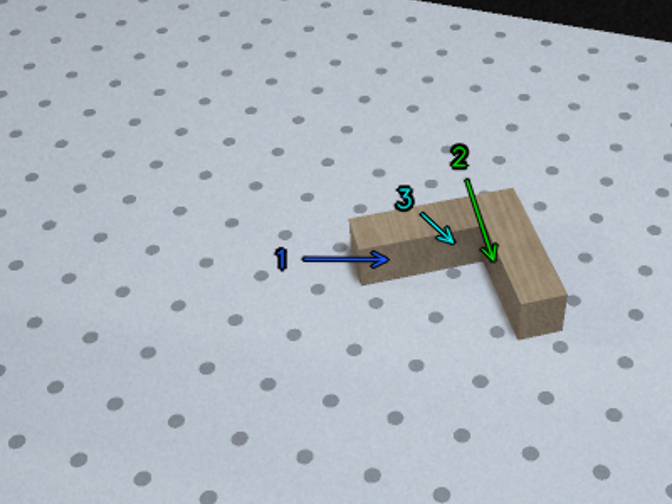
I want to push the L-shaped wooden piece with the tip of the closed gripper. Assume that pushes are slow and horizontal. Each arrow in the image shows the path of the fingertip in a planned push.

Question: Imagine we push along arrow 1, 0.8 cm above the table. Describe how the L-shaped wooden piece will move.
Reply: It slides along with almost no turn.

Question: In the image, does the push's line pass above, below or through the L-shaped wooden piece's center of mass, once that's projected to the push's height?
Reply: Through it

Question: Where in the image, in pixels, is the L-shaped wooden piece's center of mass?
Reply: [470, 251]

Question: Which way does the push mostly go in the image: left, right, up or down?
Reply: right

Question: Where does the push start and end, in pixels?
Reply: From [304, 258] to [386, 259]
